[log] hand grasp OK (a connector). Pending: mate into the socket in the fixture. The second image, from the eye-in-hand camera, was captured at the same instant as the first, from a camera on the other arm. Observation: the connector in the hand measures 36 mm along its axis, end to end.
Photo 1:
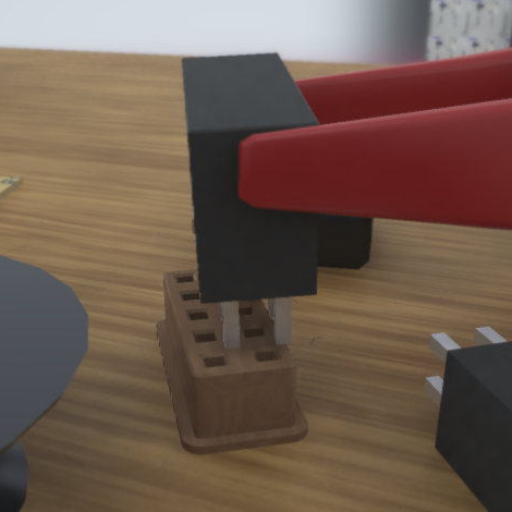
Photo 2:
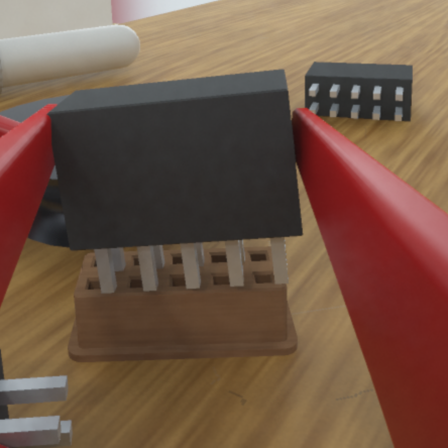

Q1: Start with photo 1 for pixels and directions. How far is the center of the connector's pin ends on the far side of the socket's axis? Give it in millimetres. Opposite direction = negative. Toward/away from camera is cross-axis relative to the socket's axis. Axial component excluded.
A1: 4.1
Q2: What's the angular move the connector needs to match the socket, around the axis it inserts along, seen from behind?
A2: 7 degrees counterclockwise
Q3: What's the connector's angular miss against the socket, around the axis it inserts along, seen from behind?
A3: 7 degrees clockwise
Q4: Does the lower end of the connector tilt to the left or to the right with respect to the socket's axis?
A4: right
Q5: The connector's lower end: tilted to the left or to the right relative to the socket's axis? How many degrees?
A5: right, 2°
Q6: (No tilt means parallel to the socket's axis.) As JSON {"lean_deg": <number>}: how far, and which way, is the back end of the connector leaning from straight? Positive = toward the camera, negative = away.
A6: {"lean_deg": 6}
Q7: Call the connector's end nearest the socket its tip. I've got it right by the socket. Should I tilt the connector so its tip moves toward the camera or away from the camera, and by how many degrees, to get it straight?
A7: Tip toward the camera, 6°
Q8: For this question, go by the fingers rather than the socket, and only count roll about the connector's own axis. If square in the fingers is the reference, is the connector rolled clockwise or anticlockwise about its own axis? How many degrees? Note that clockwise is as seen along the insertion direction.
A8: clockwise, 7°
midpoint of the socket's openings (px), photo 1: (221, 311)
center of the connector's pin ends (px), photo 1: (247, 291)
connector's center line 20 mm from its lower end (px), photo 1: (243, 184)
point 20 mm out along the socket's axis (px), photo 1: (219, 200)
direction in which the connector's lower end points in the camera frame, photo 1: [0.04, 0.85, 0.52]
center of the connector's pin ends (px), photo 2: (195, 273)
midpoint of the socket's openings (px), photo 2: (180, 269)
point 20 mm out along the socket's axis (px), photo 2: (175, 174)
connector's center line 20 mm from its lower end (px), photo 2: (182, 174)
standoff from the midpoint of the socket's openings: 2.0 mm
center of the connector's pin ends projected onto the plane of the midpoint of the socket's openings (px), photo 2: (196, 283)
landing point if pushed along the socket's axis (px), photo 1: (247, 301)
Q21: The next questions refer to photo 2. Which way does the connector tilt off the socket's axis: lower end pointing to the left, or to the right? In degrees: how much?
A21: right, 5°
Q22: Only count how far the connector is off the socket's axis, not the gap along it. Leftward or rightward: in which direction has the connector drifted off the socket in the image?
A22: Rightward
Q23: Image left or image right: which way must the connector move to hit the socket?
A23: Image left
